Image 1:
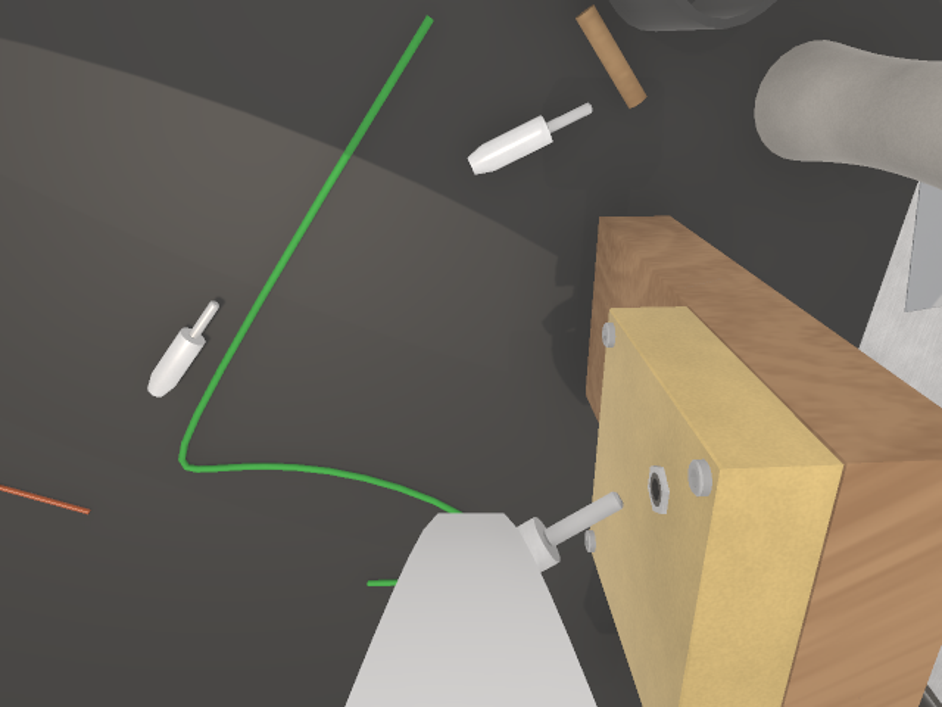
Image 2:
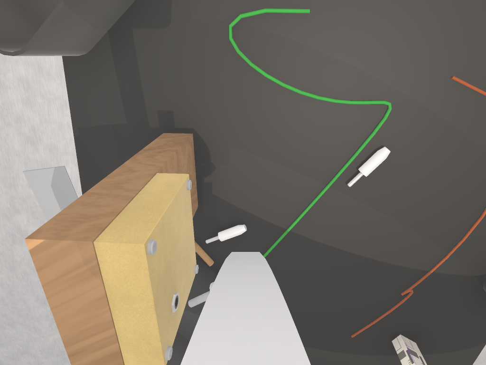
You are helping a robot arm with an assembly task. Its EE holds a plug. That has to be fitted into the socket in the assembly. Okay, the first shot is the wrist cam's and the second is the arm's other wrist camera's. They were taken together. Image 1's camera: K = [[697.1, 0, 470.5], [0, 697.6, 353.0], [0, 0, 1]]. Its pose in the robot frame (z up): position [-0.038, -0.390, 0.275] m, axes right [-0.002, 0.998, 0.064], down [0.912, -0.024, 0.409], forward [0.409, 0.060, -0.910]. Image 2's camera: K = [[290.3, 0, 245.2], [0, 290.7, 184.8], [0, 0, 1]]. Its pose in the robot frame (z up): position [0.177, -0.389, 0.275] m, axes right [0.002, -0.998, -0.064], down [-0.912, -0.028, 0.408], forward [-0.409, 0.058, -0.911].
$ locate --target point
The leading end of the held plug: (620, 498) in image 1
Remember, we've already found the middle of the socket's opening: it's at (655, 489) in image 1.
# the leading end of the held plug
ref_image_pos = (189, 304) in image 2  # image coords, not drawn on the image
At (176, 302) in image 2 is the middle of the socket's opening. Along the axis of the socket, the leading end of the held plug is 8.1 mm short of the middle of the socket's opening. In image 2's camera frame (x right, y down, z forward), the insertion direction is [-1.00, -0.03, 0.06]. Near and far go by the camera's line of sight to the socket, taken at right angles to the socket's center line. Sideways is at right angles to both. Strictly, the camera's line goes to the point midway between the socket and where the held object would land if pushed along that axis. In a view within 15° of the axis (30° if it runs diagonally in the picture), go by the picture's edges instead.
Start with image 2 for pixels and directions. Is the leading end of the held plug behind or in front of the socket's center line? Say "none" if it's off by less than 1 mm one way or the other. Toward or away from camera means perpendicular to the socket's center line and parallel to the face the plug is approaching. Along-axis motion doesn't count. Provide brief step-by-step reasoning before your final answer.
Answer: Image 2: tip at (189, 304), socket at (176, 302)
Image 1: tip at (620, 498), socket at (655, 489)
Let g be the gap along the axis, d the offset away from image 2's camera, and s the offset downward in image 2
s ≈ 0.8 mm
In image 2 it looks 7.4 mm out along the axis: 0.97 g + 0.26 d = 7.4
In image 1 it looks 1.6 mm across the axis (down is positive): -0.99 d - 0.13 s = 1.6
Solving: g = 8.1 mm, d = -1.7 mm
So: in front
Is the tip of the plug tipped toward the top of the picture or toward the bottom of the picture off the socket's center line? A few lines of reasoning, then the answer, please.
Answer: Tip at (189, 304)
10 mm back along its center line: (203, 297)
If it were straight, that would be at (207, 305)
The difference has a component of 7.3 px toward the top of the picture
At about 1.95 px/mm, that's 7.3 / 1.95 = 3.7 mm
Its back end leans asin(3.7 / 10) = 22° that way, so its tip points toward the bottom of the picture
So: down
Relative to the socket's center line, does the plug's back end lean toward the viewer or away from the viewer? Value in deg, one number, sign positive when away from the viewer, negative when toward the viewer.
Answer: -26
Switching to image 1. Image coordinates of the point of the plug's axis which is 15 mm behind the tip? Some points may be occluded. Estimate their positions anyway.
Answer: (559, 532)
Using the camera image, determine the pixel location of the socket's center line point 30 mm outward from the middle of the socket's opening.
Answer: (515, 494)
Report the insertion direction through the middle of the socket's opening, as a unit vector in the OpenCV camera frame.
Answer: [1.00, -0.02, 0.06]
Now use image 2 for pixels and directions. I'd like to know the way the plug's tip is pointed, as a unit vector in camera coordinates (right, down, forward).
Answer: [-0.83, 0.48, 0.28]
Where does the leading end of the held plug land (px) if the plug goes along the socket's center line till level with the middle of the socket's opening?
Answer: (175, 303)
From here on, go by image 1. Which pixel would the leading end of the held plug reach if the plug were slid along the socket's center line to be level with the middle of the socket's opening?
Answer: (657, 497)
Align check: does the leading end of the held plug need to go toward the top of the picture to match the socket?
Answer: yes
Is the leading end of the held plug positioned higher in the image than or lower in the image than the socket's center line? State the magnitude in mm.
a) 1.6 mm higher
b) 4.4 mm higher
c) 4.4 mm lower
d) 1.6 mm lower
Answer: d
